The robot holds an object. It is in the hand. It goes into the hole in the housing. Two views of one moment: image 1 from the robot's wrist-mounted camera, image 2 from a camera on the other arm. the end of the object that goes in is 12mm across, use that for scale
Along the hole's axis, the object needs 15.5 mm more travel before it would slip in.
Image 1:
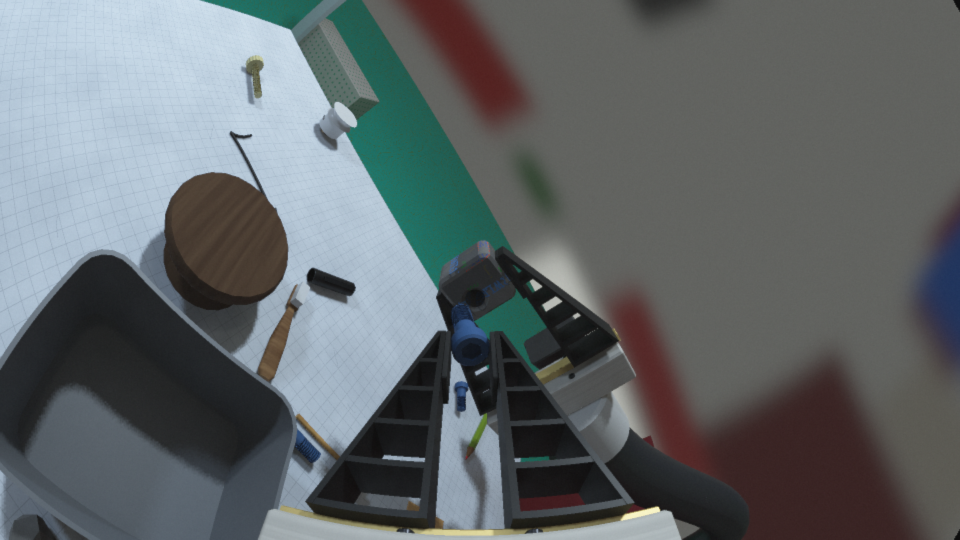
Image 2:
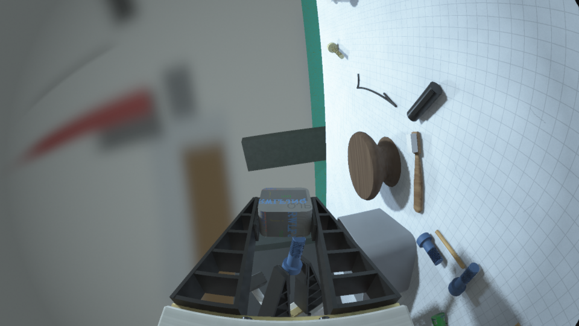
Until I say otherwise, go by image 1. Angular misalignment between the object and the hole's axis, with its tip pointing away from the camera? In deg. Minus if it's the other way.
3
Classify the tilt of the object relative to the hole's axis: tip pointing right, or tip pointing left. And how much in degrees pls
9° left
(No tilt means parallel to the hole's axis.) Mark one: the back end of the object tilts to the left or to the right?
right
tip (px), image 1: [460, 313]
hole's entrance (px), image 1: [475, 299]
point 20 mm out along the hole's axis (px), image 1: [475, 316]
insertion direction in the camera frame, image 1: [-0.01, -0.41, 0.91]
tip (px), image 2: [299, 238]
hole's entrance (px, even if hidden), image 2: [291, 227]
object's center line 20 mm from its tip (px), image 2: [295, 254]
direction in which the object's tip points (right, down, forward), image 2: [0.16, -0.94, -0.30]
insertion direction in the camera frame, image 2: [0.00, -0.94, -0.35]
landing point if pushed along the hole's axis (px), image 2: [299, 224]
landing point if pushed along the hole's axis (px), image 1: [461, 300]
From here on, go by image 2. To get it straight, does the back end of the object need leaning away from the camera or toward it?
Away from the camera
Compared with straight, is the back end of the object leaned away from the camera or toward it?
Toward the camera
